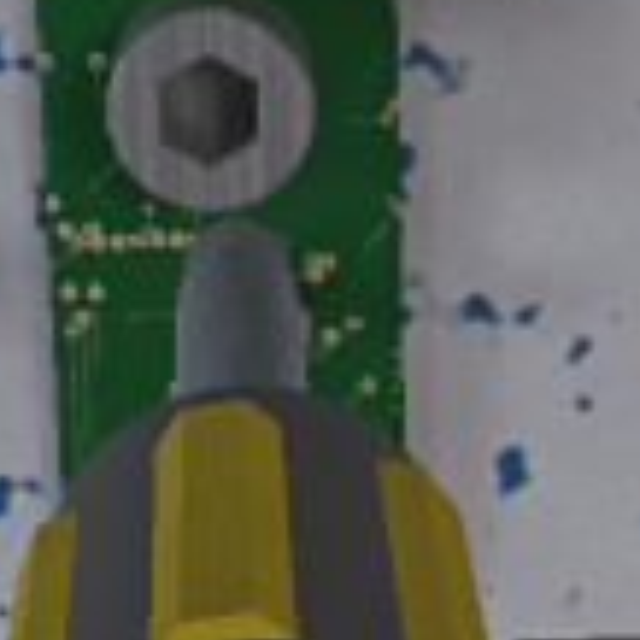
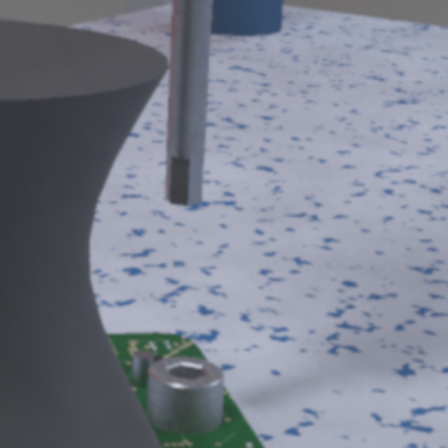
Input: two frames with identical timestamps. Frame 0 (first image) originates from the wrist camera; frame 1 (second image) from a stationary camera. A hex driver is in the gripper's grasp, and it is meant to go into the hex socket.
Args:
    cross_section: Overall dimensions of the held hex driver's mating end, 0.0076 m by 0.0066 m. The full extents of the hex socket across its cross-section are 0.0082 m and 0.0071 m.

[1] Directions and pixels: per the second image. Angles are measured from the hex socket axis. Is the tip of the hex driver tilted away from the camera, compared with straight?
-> Yes
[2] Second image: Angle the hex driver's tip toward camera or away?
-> toward
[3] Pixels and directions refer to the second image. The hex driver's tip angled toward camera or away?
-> away
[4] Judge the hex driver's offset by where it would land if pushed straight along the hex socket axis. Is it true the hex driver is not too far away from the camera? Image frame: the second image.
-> No
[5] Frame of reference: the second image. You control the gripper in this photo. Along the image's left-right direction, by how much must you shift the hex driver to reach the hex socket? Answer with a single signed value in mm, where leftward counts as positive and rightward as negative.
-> -3 mm
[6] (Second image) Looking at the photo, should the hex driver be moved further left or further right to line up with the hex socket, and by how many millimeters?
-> Further right, 3 mm
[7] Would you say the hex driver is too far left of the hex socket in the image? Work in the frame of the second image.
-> Yes
